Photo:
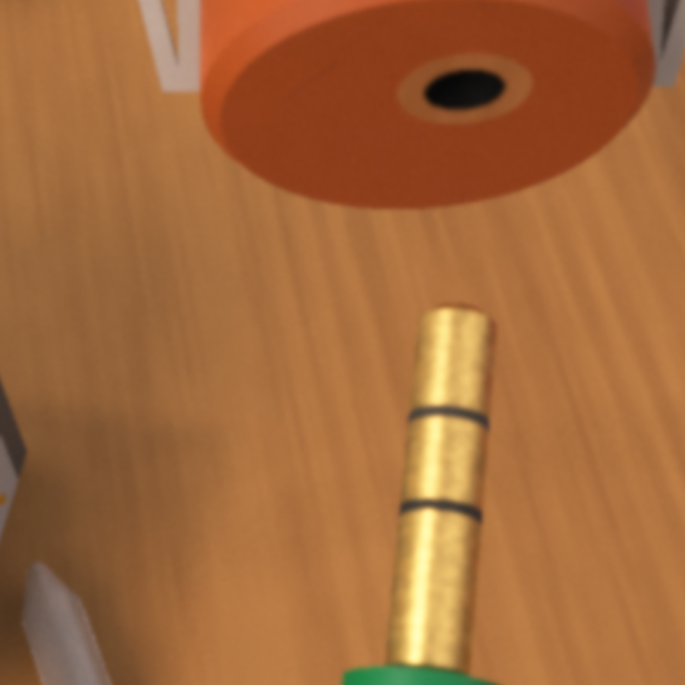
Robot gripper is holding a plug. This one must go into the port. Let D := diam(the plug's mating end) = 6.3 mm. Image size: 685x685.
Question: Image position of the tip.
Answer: (458, 314)
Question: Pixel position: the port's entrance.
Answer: (464, 89)
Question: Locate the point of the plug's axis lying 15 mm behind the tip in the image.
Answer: (442, 491)
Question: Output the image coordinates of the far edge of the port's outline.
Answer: (465, 110)
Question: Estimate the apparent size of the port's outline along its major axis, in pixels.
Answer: 83
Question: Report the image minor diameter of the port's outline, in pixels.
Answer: 42
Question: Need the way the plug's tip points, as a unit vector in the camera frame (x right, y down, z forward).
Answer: [0.14, -0.92, 0.36]
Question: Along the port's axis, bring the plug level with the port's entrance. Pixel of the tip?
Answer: (440, 85)
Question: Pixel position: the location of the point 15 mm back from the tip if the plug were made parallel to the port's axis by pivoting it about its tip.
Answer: (472, 492)
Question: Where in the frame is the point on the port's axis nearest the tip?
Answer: (484, 317)
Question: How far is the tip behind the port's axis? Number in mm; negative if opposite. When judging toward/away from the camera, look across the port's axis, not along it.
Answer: -1.2
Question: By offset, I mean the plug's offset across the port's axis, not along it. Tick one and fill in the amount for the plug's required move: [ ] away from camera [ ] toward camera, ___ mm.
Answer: Away from camera, 1.2 mm
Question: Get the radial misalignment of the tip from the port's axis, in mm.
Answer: 2.3
